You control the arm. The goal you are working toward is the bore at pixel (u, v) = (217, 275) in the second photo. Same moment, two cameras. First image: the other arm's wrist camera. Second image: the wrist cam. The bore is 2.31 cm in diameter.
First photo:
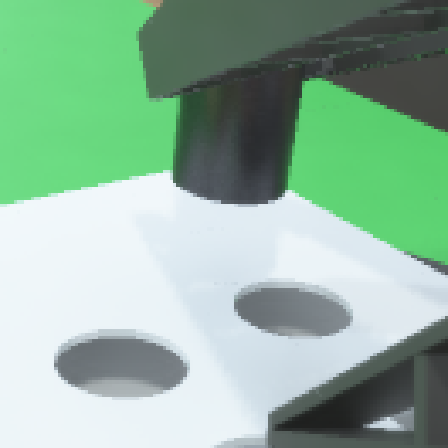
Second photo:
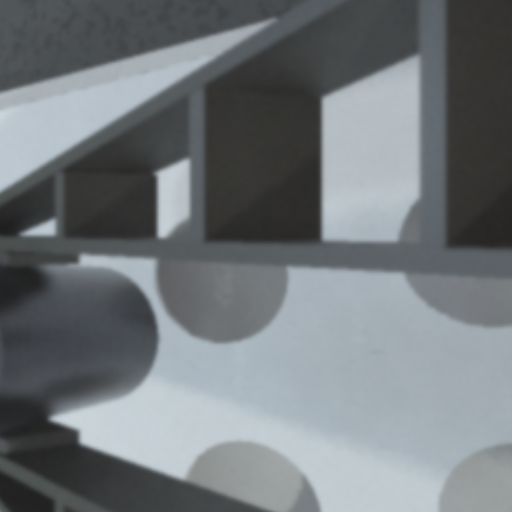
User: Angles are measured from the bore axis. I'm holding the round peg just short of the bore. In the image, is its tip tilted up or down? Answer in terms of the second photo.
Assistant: Down

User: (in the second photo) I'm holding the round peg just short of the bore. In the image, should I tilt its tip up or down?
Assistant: Up
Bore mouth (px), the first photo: (293, 307)

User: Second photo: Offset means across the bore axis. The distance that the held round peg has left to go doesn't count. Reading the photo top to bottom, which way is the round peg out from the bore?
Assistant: Toward the bottom

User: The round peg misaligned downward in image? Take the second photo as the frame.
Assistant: Yes
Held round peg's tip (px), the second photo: (94, 333)

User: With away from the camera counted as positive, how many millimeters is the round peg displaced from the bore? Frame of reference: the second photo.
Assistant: 13.7 mm

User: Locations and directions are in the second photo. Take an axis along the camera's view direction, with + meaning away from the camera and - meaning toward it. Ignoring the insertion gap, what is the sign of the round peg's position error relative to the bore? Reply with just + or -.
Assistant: +
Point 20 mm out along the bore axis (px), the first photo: (306, 211)
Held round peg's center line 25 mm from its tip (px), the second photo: (11, 343)
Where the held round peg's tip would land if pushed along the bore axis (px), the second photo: (149, 323)
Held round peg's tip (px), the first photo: (229, 181)
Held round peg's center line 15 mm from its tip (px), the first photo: (239, 102)
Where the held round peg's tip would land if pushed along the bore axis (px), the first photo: (219, 287)
